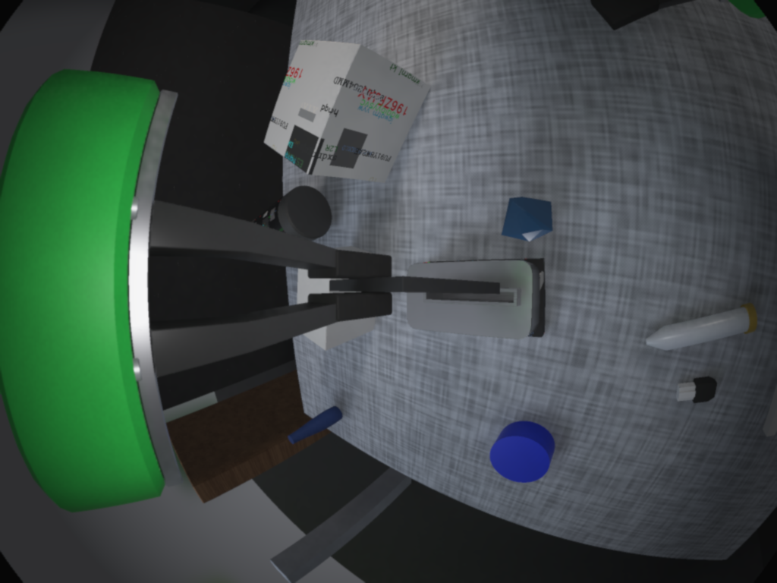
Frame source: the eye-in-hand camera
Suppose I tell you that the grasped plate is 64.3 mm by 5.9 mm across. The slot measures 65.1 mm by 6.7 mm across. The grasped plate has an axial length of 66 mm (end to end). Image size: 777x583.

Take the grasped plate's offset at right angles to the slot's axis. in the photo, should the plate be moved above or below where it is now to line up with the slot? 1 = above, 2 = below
2

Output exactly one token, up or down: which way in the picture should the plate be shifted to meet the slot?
down

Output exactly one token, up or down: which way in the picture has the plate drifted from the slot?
up

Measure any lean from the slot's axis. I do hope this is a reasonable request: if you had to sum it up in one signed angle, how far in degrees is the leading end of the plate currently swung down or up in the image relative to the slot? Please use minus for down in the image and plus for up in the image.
-3°

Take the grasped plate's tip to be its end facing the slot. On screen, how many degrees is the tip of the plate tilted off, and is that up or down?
3°, down

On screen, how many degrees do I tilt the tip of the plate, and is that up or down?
3°, up

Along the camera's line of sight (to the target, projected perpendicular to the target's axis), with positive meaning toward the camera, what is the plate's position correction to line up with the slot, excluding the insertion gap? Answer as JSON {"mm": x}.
{"mm": -2}

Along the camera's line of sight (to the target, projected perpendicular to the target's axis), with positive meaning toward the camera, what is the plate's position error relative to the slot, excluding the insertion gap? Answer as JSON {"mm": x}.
{"mm": 2}

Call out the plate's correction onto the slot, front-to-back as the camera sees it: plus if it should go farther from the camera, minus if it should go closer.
+2 mm

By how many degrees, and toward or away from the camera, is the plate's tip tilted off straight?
15 degrees, toward the camera.
